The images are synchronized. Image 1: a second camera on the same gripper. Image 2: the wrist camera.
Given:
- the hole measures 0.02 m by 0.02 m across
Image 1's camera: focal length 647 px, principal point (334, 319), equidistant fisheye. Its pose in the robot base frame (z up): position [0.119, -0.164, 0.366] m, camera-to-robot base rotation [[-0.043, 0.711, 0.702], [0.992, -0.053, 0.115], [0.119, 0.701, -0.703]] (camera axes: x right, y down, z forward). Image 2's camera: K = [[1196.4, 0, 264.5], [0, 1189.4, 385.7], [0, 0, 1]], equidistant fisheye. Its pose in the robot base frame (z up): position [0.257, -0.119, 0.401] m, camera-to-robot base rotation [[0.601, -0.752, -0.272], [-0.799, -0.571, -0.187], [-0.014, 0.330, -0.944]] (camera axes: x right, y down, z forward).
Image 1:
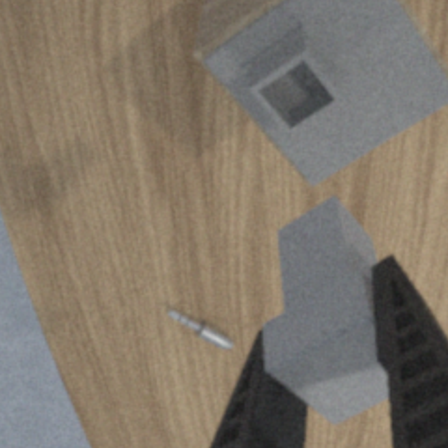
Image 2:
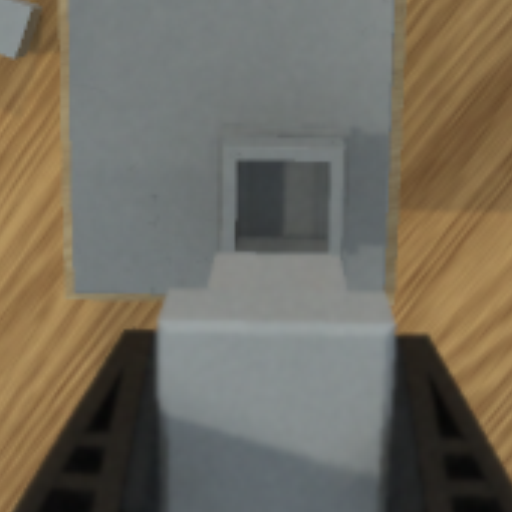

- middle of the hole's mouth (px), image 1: (297, 95)
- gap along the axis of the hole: 84.9 mm
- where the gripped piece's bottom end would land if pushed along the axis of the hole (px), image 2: (278, 205)
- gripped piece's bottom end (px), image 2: (276, 313)
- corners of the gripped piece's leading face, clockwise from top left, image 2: (215, 253), (339, 255), (336, 372), (215, 370)
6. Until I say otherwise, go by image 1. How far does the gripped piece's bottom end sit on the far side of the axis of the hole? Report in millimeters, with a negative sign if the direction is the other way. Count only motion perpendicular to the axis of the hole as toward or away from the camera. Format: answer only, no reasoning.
-0.1
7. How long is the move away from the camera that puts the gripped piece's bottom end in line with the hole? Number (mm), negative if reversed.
+0.1
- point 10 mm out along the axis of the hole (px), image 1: (299, 107)
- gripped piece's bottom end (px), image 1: (325, 234)
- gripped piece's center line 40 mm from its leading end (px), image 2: (275, 410)
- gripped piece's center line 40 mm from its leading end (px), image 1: (345, 350)
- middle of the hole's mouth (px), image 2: (283, 207)
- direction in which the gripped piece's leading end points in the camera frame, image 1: [-0.12, -0.70, 0.70]
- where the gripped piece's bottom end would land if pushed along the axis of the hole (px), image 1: (299, 94)
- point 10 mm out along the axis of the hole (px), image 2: (283, 216)
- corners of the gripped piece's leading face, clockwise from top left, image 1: (277, 230), (334, 194), (371, 239), (316, 271)
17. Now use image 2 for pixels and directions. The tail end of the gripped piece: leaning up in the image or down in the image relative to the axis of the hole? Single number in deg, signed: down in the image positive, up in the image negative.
0.0
